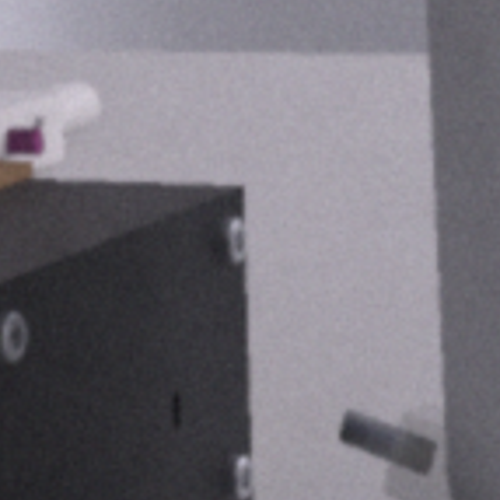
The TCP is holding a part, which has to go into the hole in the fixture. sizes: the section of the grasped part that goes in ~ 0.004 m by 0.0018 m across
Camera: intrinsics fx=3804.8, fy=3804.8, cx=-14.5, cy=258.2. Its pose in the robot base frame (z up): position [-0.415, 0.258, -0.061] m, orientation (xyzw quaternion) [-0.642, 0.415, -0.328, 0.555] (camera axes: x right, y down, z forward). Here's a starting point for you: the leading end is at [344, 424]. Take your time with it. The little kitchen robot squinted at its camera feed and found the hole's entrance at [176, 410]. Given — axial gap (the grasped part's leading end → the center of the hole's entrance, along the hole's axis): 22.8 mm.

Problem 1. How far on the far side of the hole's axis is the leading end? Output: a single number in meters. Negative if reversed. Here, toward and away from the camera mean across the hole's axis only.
-0.0081
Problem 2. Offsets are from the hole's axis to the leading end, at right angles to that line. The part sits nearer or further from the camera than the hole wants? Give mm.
Nearer, 8.1 mm.
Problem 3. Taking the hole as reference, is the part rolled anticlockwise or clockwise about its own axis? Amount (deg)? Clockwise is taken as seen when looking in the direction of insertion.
Unclear from this view: somewhere between 9.0° clockwise and 34.0° anticlockwise. A closer look or another angle would help.
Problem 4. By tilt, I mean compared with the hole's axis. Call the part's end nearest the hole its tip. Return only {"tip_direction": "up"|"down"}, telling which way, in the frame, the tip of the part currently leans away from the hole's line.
{"tip_direction": "up"}
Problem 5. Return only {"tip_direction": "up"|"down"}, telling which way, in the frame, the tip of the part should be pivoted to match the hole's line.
{"tip_direction": "down"}
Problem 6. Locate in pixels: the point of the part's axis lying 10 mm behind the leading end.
[427, 457]
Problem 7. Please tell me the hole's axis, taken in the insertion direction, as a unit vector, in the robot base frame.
[0.00, 1.00, 0.00]
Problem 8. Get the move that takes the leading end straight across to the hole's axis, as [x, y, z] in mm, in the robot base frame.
[8.0, 0.0, -1.4]
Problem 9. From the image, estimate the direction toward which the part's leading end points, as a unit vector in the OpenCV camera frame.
[-0.83, -0.32, 0.46]
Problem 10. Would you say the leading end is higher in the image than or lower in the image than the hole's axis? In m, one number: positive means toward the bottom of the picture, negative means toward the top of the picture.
0.0005
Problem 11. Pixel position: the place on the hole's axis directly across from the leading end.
[371, 422]
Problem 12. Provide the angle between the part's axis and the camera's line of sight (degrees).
68.8
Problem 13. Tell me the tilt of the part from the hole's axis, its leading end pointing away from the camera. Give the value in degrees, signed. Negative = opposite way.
1.5
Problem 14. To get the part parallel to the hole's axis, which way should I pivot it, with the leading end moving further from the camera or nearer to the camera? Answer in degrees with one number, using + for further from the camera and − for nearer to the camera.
-1.5
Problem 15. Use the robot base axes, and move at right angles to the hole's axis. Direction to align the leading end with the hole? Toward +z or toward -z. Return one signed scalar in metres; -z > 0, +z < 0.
0.0014
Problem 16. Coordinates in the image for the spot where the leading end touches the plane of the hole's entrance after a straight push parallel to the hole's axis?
[146, 412]
